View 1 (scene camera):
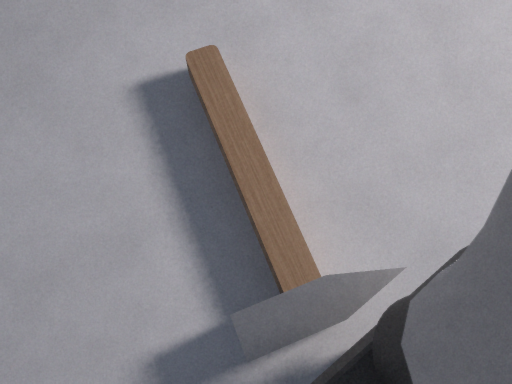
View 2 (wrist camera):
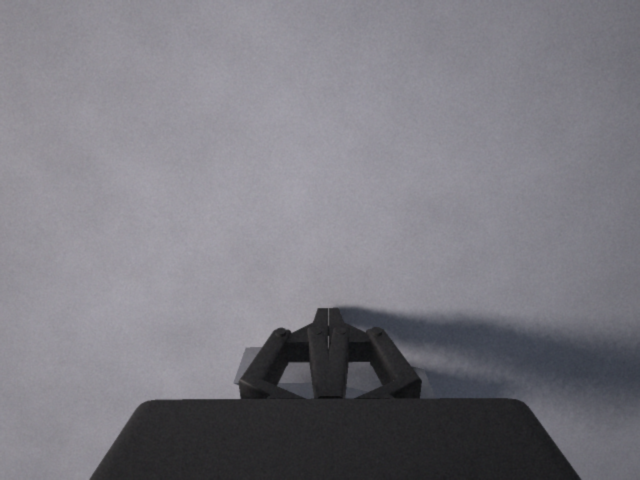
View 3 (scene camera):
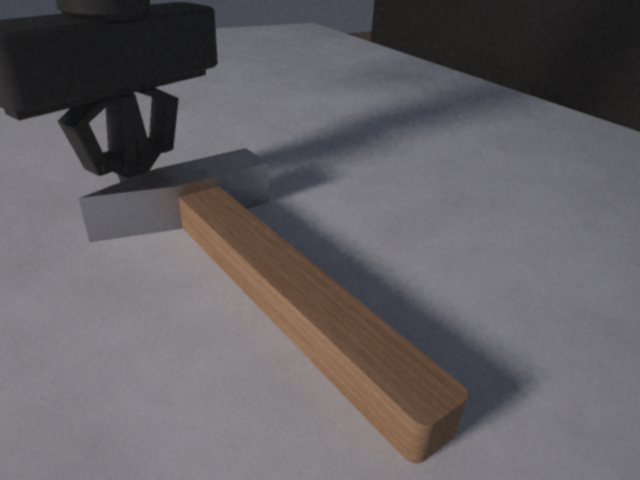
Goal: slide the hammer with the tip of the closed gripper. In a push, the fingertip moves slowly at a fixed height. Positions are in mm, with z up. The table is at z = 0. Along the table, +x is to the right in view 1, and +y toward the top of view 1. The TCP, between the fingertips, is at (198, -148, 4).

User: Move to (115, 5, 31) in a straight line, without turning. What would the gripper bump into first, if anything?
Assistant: The hammer
